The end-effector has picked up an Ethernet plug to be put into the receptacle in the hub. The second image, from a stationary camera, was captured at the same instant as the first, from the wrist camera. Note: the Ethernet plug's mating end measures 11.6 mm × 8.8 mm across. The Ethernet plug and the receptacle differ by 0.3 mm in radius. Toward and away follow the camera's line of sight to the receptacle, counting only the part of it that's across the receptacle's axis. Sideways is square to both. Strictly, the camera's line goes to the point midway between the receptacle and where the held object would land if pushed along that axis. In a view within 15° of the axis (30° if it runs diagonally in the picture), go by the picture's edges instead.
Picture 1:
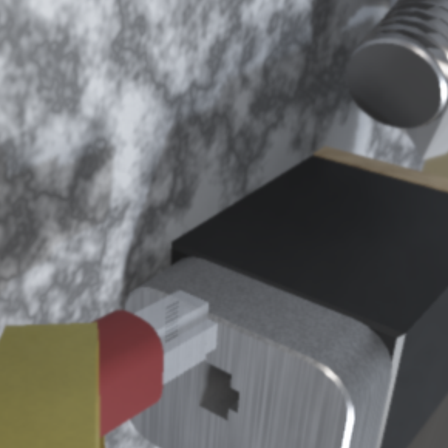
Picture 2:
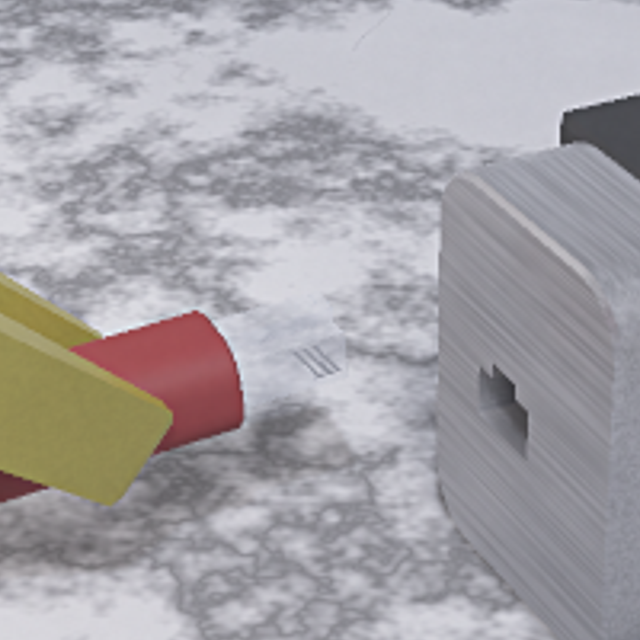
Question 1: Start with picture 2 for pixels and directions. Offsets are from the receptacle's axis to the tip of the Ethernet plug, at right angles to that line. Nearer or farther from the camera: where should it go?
nearer
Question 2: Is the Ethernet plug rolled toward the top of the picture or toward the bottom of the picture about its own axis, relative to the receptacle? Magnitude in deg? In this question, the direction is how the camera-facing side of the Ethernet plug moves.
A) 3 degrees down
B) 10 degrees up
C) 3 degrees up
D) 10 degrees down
C
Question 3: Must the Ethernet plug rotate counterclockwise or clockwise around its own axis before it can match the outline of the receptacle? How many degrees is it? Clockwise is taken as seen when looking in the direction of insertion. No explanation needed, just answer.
clockwise, 3 degrees
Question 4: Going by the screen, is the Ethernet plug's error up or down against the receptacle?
The error is up on the screen.
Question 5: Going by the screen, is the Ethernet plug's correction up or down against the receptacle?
The correction is down on the screen.
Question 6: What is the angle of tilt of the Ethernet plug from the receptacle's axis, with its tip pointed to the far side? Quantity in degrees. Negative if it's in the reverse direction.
-5
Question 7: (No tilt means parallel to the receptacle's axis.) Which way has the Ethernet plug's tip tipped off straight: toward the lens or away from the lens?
Toward the lens, by 5°.
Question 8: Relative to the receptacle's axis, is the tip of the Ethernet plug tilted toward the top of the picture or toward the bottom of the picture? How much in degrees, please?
up, 2 degrees
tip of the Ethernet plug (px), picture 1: [193, 323]
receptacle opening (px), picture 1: [214, 390]
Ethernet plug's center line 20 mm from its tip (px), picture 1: [115, 367]
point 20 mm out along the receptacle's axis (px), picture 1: [155, 442]
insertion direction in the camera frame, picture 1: [0.66, -0.37, 0.65]
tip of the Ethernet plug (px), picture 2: [330, 334]
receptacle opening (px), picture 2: [502, 413]
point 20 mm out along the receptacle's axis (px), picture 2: [358, 454]
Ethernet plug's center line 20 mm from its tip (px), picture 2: [184, 379]
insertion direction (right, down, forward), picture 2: [0.88, -0.23, 0.41]
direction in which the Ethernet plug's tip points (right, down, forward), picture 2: [0.90, -0.27, 0.33]
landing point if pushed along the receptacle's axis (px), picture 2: [412, 313]
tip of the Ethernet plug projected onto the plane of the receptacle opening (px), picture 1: [230, 296]
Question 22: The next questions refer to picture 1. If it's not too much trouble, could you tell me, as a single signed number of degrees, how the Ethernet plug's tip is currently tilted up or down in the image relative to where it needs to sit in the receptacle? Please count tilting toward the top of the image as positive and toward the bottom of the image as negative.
-6°
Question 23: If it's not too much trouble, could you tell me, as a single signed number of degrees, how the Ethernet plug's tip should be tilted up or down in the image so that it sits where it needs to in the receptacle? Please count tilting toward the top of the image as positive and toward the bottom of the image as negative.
+6°
